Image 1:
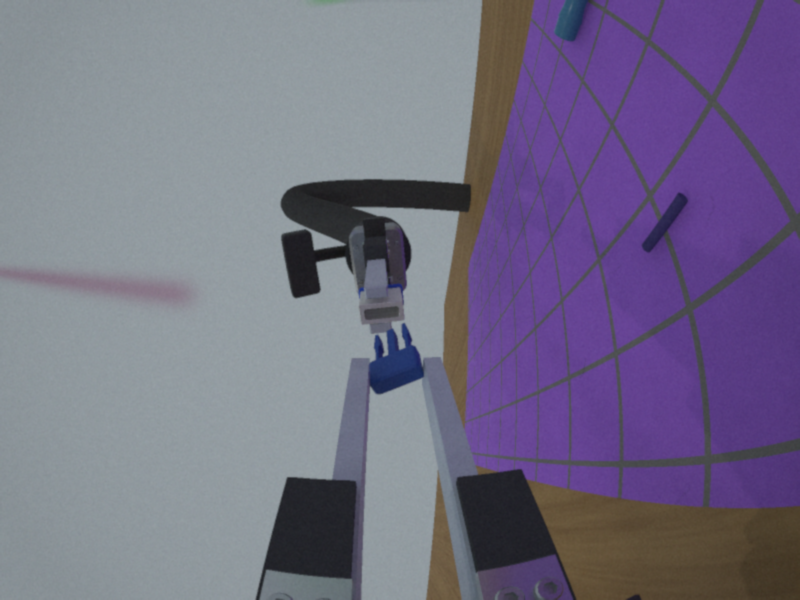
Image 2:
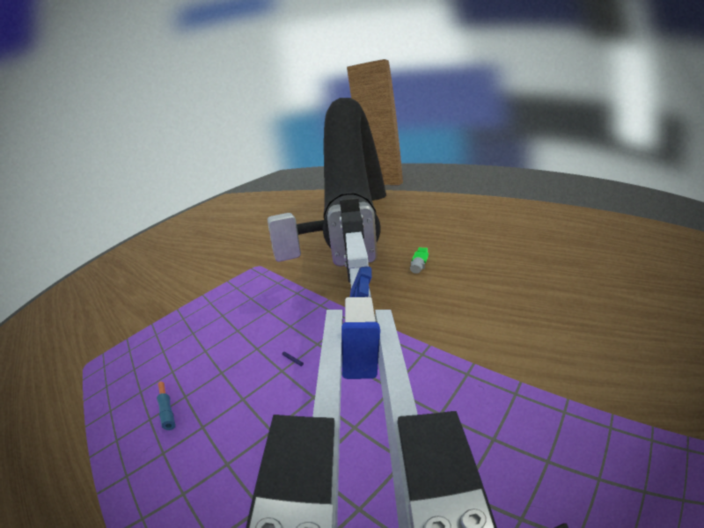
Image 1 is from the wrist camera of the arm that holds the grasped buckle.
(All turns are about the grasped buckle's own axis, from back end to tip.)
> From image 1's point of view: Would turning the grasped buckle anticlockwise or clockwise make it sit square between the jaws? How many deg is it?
25 deg clockwise
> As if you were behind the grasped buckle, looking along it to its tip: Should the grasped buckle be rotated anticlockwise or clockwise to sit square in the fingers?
Clockwise
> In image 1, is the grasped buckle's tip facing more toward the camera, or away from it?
Away
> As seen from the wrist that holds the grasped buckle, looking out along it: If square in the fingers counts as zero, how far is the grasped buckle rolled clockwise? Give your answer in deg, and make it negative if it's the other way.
-25
